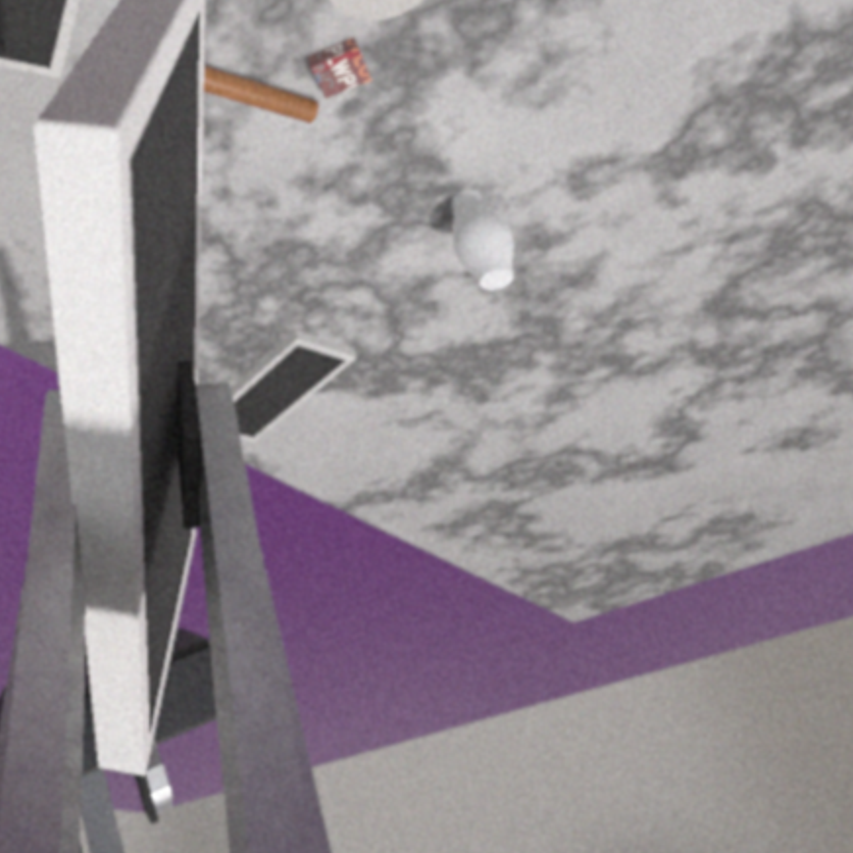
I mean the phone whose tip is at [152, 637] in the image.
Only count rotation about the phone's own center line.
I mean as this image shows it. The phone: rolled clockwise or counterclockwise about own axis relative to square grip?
Clockwise
